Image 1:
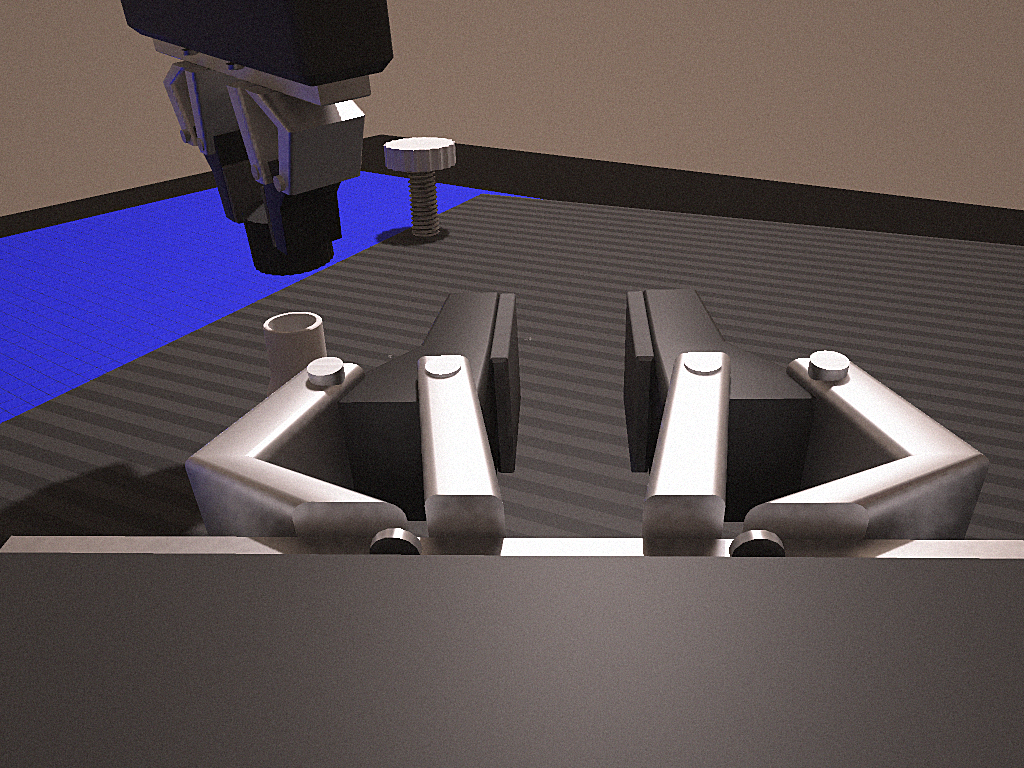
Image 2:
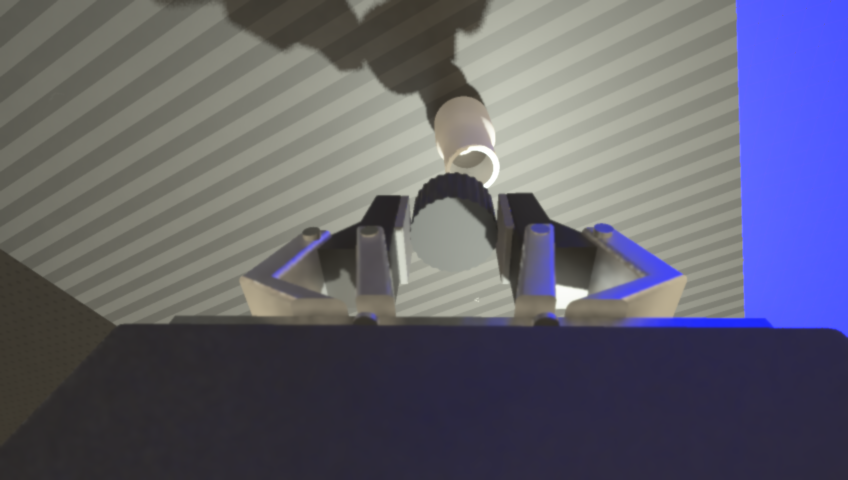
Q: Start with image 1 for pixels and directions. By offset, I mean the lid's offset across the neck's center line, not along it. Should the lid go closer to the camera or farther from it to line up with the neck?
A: Farther

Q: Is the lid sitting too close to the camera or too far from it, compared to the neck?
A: Too close

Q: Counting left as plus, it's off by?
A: -4.0 mm

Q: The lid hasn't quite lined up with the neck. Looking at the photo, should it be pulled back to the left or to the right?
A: It should be pulled back to the left.

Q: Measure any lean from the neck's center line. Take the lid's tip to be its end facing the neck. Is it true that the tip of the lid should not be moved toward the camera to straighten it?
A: No

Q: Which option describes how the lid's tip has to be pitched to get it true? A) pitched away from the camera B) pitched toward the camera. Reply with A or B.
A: B

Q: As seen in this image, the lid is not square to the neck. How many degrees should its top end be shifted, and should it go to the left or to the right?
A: 3.3 degrees, to the right

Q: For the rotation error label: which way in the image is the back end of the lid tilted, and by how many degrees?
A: Left, 3.3°

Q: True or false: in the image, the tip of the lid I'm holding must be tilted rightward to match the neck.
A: False
